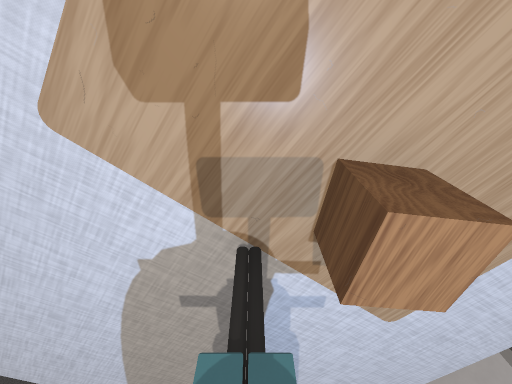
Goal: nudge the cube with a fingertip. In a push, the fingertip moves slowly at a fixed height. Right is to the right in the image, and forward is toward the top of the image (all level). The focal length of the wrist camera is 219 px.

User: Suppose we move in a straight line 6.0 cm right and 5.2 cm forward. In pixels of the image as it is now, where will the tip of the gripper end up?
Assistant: (345, 189)

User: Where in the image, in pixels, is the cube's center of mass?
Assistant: (387, 229)

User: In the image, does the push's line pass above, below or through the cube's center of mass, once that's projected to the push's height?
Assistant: Above it

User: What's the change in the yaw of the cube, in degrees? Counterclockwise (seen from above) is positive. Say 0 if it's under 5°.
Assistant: -21

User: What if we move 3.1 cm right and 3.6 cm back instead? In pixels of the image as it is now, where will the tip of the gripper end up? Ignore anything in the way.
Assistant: (287, 284)
